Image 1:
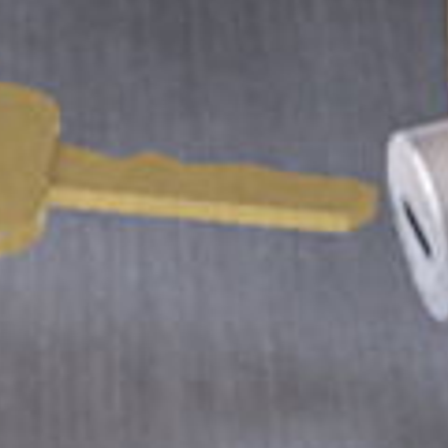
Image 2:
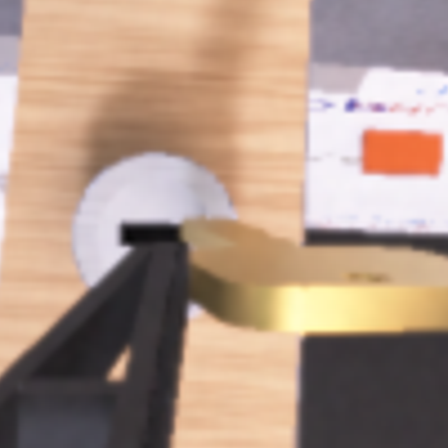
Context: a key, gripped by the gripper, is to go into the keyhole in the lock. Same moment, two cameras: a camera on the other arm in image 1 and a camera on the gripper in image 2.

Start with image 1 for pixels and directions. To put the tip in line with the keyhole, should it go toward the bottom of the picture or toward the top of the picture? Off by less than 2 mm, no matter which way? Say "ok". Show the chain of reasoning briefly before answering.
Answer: Tip at [376, 203], keyhole at [417, 229]
Gap along the axis ≈ 2.5 mm
Pushed straight in, it lands at [398, 197]
Its miss has a component of 35.9 px toward the top of the picture
Scale that way ≈ 9.56 px/mm
Offset = 35.9 / 9.56 = 3.8 mm
Final answer: down
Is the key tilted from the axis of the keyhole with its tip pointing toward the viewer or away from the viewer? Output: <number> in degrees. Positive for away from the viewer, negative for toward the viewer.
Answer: -4
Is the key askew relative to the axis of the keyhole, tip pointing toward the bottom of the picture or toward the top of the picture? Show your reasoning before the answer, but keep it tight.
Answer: Tip at [376, 203]
30 mm back along its center line: [83, 175]
If it were straight, that would be at [91, 279]
The difference has a component of 103.2 px toward the top of the picture
At about 9.85 px/mm, that's 103.2 / 9.85 = 10.5 mm
Its tail end leans asin(10.5 / 30) = 20° that way, so its tip points toward the bottom of the picture
Final answer: down
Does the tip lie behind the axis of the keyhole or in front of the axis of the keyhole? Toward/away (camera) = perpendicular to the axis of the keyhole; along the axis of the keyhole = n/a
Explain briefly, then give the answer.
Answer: Tip at [376, 203], keyhole at [417, 229]
Gap along the axis ≈ 2.5 mm
Pushed straight in, it lands at [398, 197]
Its miss has a component of 10.4 px away from the viewer
Scale that way ≈ 1.97 px/mm
Offset = 10.4 / 1.97 = 5.3 mm
Final answer: behind
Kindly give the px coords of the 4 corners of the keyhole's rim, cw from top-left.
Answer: [403, 191], [430, 245], [431, 266], [404, 213]
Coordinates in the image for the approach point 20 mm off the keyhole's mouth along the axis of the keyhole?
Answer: [227, 281]
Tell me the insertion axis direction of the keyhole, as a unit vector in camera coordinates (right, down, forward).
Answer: [0.92, -0.23, 0.31]
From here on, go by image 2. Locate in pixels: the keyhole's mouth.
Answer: [154, 234]
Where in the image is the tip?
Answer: [207, 226]
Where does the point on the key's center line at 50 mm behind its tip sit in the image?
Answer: [355, 293]
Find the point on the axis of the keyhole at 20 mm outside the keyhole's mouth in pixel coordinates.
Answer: [140, 213]
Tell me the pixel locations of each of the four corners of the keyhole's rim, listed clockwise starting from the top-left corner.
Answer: [120, 220], [191, 223], [189, 249], [118, 246]
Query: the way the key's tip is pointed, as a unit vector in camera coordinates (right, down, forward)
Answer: [-0.29, 0.05, 0.96]
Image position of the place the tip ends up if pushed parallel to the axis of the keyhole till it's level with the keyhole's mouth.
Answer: [208, 228]
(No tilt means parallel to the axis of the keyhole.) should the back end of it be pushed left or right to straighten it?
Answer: left
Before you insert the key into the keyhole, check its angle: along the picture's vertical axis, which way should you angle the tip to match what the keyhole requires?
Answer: Down
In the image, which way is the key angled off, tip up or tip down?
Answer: Tip up
